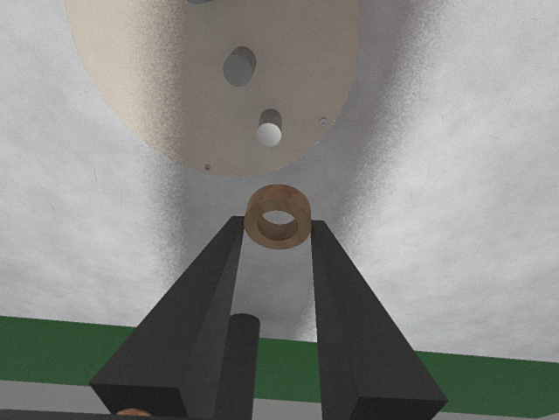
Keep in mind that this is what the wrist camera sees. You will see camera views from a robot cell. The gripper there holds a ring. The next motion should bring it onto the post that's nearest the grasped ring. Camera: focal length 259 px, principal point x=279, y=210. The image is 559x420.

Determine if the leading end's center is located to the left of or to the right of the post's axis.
Right
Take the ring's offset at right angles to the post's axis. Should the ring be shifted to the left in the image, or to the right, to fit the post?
It should be shifted to the left.
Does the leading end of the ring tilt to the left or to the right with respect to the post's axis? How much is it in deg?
Right, 1.9°
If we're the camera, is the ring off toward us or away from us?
away from us
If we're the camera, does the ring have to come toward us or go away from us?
toward us
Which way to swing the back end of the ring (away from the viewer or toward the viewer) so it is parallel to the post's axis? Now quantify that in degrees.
Away, 2.5°
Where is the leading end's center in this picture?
x=279, y=210
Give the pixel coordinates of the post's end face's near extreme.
x=269, y=123
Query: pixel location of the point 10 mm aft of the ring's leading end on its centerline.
x=277, y=225
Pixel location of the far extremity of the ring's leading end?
x=276, y=232
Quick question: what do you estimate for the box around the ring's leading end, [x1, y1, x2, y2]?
[248, 183, 310, 233]
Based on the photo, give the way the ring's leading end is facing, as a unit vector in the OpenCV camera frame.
[0.06, -0.62, 0.78]
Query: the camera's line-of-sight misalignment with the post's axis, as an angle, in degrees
25.7°
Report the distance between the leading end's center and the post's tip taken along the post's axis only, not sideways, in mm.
68 mm
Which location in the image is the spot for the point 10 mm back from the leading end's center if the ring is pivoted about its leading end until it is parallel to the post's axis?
x=278, y=226
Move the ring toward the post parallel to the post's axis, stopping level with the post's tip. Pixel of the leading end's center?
x=282, y=138
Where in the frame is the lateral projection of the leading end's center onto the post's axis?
x=258, y=205
